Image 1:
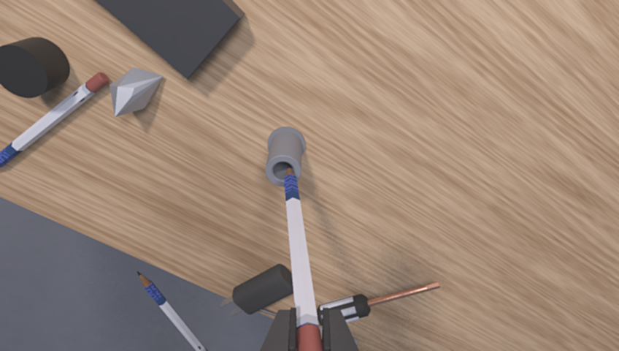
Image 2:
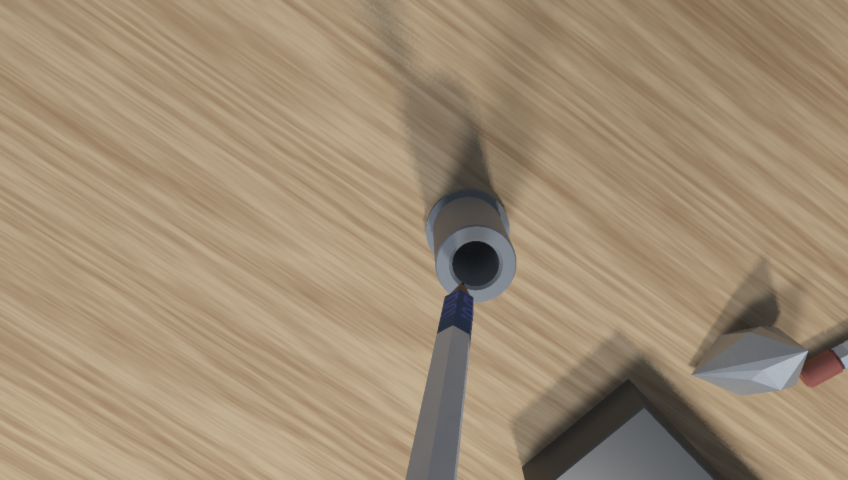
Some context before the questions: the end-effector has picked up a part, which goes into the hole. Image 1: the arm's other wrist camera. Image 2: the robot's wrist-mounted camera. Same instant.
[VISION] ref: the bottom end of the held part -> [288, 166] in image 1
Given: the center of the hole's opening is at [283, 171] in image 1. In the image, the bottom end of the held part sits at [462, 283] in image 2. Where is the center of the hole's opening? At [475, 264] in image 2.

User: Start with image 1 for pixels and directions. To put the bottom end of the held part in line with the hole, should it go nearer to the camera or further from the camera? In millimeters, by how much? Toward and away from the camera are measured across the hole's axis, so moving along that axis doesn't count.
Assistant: 4.8 mm further

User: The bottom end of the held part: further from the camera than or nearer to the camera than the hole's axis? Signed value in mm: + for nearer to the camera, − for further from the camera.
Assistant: 4.8

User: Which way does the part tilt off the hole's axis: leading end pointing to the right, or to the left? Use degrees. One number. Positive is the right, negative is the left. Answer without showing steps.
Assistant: -6

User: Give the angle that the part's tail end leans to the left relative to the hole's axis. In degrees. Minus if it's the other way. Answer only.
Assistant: -6

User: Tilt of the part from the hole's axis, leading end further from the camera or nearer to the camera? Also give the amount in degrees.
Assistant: 1 deg further

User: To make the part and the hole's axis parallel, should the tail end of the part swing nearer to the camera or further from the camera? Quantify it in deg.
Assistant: 1 deg further
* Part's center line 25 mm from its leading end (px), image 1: [291, 190]
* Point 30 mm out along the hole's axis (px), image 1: [279, 201]
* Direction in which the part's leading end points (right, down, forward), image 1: [-0.10, -0.49, 0.86]
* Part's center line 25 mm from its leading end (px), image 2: [456, 320]
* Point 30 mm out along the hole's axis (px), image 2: [486, 305]
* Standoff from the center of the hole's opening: 2.1 mm
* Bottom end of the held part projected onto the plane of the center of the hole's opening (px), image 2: [461, 281]
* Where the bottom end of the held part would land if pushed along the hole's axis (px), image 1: [288, 164]
